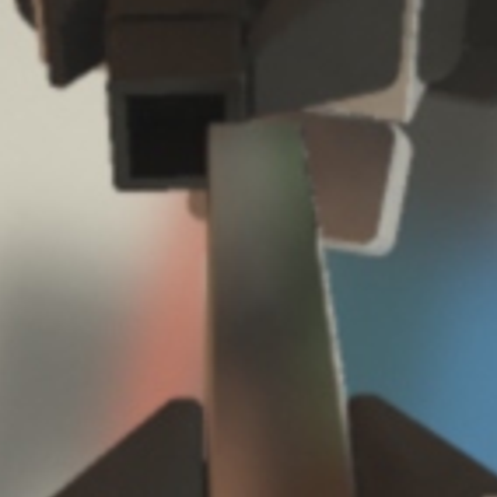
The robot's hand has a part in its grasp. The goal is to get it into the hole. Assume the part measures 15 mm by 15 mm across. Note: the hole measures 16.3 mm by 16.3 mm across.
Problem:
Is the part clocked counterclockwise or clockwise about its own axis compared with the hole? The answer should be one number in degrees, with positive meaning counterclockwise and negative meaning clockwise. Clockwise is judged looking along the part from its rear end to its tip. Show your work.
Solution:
Across its tip, its midline runs from (207, 167) to (302, 166)
Matched to the hole, that would run from (207, 167) to (302, 166)
So it's rolled about 0°
=> 0
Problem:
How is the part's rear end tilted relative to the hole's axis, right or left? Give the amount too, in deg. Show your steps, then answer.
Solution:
Tip at (255, 166)
50 mm back along its center line: (266, 330)
If it were straight, that would be at (269, 376)
The difference has a component of 3.2 px left
At about 7.93 px/mm, that's 3.2 / 7.93 = 0.4 mm
Its rear end leans asin(0.4 / 50) = 0° that way
=> 0°
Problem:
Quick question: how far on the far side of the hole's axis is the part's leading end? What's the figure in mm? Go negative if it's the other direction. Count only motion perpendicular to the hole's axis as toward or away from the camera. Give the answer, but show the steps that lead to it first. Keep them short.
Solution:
Tip at (255, 166), hole at (176, 136)
Gap along the axis ≈ 11.1 mm
Pushed straight in, it lands at (252, 131)
Its miss has a component of 3.1 px towards the camera
Scale that way ≈ 5.16 px/mm
Offset = 3.1 / 5.16 = 0.6 mm
=> -0.6
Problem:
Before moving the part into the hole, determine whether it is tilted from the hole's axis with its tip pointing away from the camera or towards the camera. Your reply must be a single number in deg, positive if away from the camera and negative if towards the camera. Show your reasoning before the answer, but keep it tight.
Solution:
If it were straight, the part would be seen about 32° from end-on
It's seen about 24° from end-on
Its rear end leans 32 - 24 = 8° towards the camera, so its tip points away from the camera
=> 8
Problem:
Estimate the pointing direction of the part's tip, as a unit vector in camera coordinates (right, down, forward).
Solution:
[0.00, -0.61, 0.79]
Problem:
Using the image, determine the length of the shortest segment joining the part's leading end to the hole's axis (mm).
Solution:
12.5
